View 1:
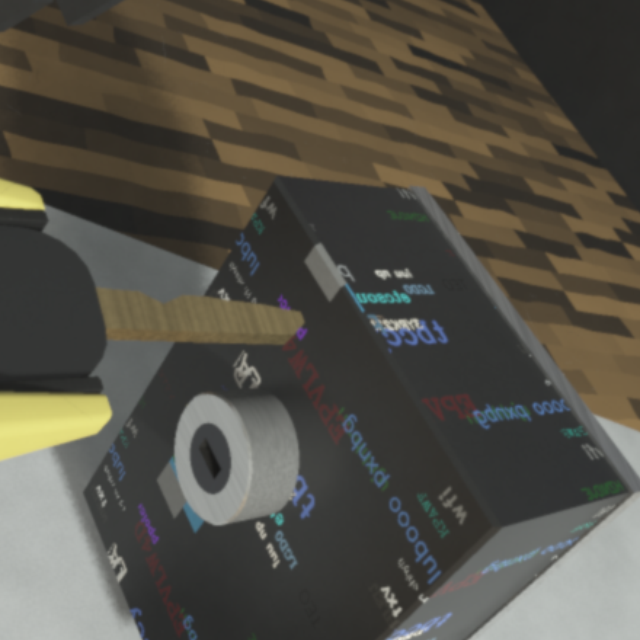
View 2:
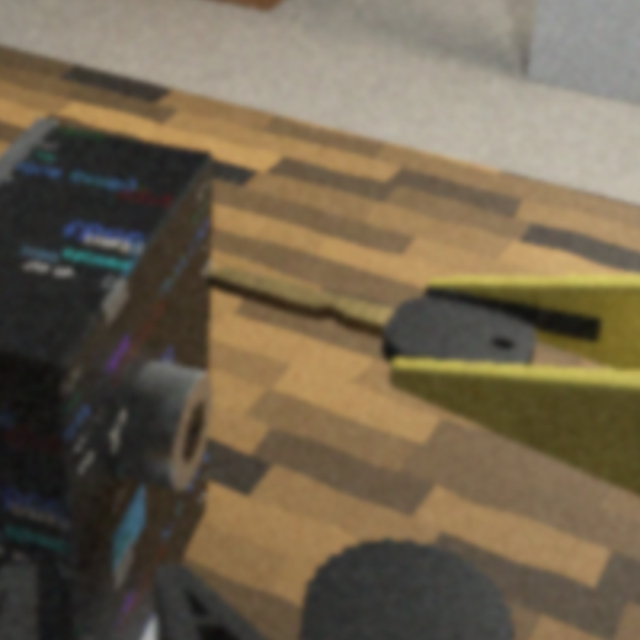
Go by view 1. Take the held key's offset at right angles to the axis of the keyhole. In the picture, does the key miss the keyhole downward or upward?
It misses upward in the picture.
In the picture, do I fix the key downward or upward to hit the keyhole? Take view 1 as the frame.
Fix it downward in the picture.
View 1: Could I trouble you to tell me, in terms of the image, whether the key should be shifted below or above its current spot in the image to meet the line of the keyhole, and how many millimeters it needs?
Below, 21 mm
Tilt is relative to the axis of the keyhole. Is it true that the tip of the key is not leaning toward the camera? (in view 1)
No
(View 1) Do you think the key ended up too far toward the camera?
Yes
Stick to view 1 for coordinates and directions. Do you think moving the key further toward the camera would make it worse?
Yes
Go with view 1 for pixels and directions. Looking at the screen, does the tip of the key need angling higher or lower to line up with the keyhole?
Higher
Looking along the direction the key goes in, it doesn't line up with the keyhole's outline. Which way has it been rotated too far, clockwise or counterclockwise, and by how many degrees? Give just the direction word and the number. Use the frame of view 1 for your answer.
clockwise 9
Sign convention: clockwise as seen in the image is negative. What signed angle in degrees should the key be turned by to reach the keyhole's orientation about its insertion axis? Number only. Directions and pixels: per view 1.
9
